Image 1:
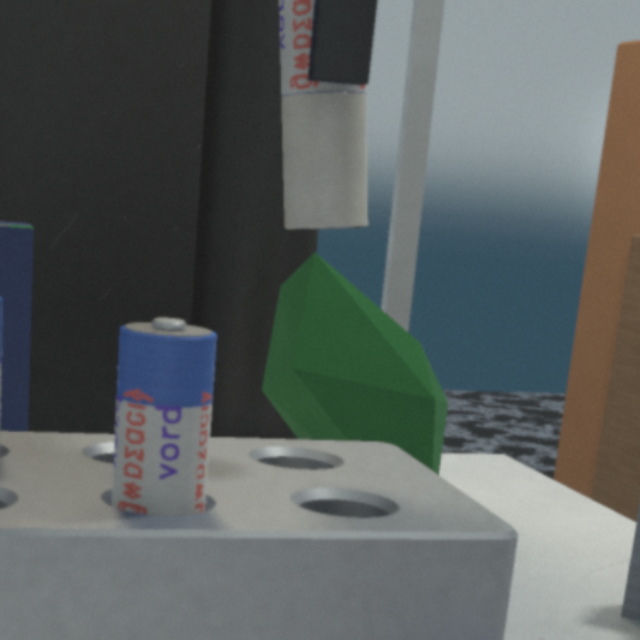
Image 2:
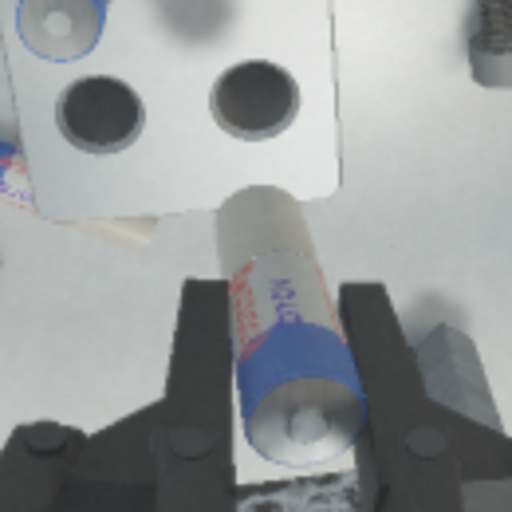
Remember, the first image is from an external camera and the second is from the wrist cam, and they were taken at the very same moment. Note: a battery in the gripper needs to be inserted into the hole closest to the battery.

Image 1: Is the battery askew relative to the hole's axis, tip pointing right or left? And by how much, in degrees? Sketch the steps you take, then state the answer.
Tip at (326, 228)
20 mm back along its center line: (324, 106)
If it were straight, that would be at (337, 106)
The difference has a component of 13.1 px left
At about 5.94 px/mm, that's 13.1 / 5.94 = 2.2 mm
Its back end leans asin(2.2 / 20) = 6° that way, so its tip points right
Answer: Right, 6 degrees
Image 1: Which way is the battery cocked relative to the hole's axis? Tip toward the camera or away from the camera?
Toward
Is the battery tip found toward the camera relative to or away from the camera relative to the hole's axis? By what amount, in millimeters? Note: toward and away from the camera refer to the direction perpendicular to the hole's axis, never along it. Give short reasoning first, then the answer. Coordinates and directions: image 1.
Image 1: tip at (326, 228), hole at (296, 457)
Image 2: tip at (259, 224), hole at (254, 101)
Let g be the gap along the axis, d the offset away from image 1's camera, and s the offset to the right in image 1
s ≈ 1.6 mm
In image 1 it looks 39.7 mm out along the axis: 0.98 g + 0.22 d = 39.7
In image 2 it looks -1.5 mm across the axis (right is positive): 0.95 d - 0.3 s = -1.5
Solving: g = 40.8 mm, d = -1.1 mm
Answer: Toward, 1.1 mm
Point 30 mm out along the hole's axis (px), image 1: (311, 291)
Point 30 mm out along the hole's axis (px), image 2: (264, 181)
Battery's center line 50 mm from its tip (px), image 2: (306, 422)
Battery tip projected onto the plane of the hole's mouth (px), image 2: (247, 107)
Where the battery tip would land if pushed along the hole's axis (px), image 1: (305, 459)
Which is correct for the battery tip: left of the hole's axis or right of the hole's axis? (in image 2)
Left
